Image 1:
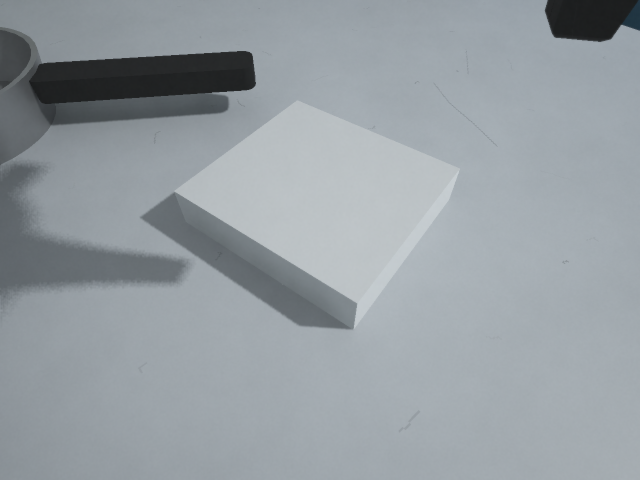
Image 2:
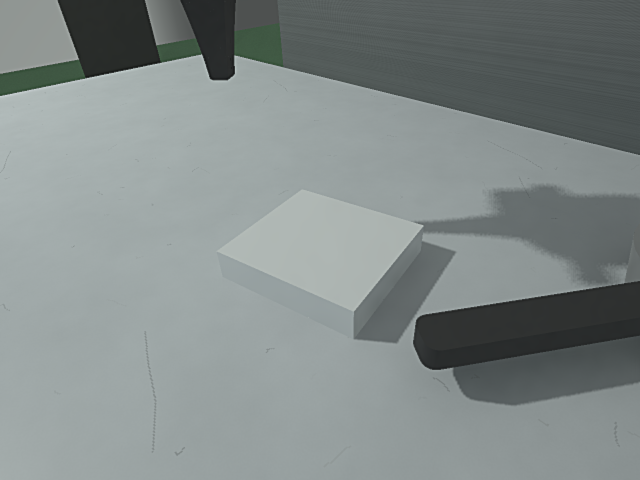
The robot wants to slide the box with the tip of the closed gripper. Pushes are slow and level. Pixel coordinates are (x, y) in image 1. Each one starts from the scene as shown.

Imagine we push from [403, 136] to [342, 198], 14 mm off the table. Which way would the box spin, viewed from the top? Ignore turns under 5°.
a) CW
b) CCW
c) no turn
a

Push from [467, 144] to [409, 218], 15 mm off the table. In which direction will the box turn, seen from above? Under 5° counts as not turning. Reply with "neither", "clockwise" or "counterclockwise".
clockwise

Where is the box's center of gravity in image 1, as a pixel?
[320, 195]

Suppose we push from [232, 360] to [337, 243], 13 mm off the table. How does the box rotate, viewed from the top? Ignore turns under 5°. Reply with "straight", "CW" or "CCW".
CCW

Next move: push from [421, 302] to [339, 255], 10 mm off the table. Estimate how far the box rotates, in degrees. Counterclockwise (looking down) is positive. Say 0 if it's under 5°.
-13

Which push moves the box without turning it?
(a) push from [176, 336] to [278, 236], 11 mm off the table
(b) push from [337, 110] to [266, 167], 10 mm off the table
(a)

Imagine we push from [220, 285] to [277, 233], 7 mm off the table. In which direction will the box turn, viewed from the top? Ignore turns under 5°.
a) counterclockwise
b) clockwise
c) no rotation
c

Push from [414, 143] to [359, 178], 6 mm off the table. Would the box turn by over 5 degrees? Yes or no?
No

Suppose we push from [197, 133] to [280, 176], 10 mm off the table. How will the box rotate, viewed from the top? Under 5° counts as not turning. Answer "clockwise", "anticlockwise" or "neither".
neither

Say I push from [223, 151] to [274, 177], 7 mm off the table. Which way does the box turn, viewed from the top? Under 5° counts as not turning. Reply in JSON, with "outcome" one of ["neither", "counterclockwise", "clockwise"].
{"outcome": "neither"}
